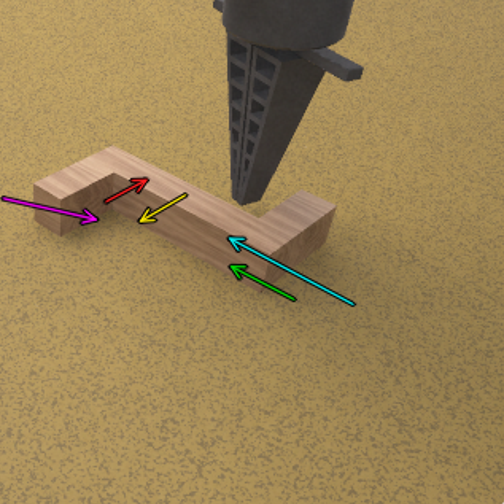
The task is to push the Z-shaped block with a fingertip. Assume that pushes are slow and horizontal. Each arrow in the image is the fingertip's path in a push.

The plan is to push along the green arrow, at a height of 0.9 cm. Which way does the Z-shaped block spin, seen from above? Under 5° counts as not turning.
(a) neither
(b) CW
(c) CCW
a
